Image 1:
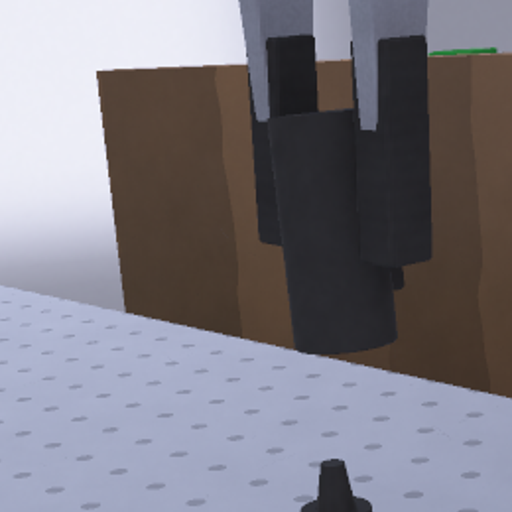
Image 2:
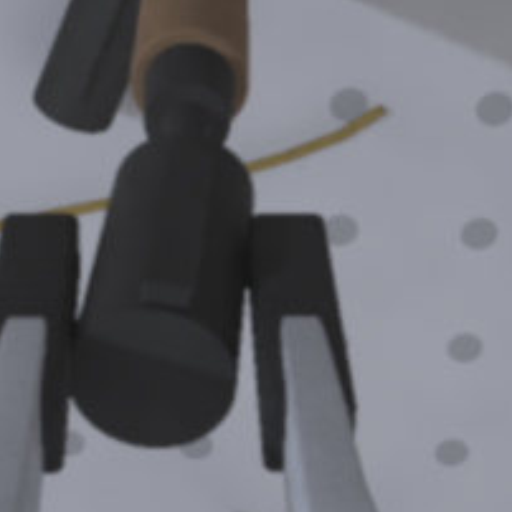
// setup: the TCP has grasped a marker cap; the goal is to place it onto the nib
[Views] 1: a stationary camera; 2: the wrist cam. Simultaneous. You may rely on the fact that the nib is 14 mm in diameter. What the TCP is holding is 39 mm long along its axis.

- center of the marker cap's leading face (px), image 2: (183,194)
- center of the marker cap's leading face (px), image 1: (346,343)
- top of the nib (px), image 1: (332,462)
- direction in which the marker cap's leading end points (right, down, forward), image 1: [0.11, 0.96, 0.24]
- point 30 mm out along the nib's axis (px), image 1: (318,293)
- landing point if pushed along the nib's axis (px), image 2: (188,120)
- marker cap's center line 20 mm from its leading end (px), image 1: (333,227)
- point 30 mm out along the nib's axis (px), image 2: (177,267)
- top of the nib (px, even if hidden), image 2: (185,150)
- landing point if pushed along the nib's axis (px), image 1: (354,456)
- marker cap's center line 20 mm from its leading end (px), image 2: (168,281)
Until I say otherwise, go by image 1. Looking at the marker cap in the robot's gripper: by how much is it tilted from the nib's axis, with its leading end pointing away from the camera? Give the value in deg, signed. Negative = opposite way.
-2
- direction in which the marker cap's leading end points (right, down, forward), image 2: [0.07, -0.50, 0.86]
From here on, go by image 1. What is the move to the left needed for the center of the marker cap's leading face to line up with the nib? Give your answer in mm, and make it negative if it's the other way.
4
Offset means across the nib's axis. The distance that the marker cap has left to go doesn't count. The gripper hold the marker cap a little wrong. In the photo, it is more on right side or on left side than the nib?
Right side
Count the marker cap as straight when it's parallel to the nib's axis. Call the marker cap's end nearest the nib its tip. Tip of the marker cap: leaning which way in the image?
Right
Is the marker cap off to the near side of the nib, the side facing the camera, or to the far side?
far
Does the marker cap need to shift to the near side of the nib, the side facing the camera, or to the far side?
near
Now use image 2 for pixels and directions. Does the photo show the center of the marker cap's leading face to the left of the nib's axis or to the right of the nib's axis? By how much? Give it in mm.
0 mm
